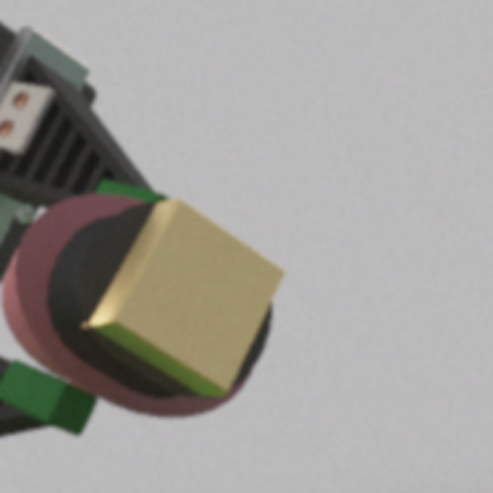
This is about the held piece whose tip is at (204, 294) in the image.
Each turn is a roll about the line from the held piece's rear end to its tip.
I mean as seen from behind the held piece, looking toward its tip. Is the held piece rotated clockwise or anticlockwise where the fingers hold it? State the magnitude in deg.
anticlockwise, 6 degrees
